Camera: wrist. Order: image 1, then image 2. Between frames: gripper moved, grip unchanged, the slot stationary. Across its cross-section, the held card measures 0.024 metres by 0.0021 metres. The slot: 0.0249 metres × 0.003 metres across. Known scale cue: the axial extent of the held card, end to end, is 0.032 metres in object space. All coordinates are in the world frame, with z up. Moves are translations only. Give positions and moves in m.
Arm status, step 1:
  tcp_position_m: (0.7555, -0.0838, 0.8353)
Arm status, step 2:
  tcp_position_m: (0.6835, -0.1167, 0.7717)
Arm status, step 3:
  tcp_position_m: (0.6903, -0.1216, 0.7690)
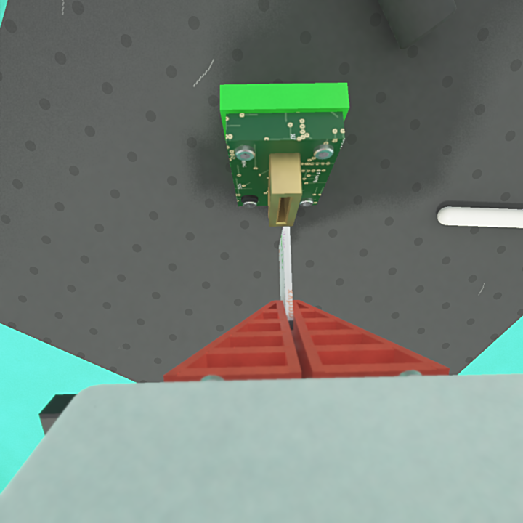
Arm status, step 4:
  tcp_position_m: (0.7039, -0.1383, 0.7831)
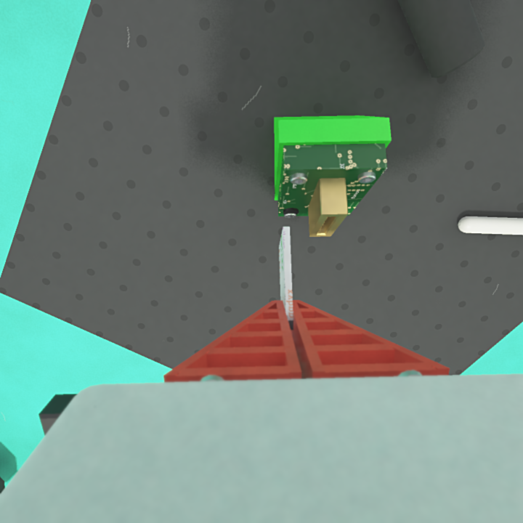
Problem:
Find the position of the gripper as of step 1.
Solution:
(0.7555, -0.0838, 0.8353)

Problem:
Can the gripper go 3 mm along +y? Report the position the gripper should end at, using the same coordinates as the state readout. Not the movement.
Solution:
(0.7039, -0.1353, 0.7831)
